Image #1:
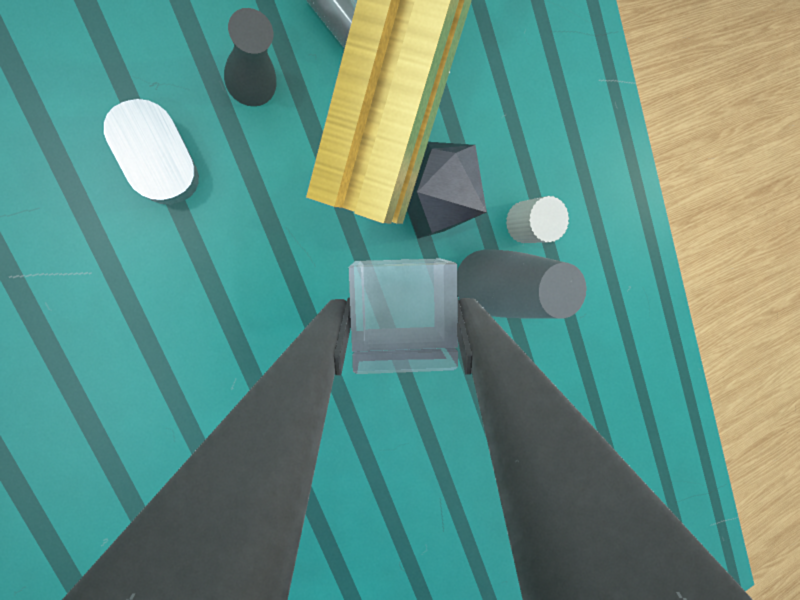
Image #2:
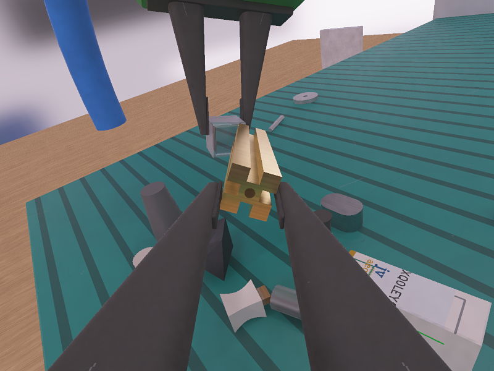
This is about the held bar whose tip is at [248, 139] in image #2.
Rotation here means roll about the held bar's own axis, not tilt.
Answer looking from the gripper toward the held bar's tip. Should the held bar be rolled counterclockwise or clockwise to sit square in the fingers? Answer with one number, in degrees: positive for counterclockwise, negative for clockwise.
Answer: 17
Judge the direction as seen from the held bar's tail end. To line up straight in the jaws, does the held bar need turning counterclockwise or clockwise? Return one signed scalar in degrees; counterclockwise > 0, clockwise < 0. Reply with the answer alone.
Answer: 17
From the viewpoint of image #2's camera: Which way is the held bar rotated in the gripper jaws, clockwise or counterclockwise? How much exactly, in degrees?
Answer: Clockwise, 17°
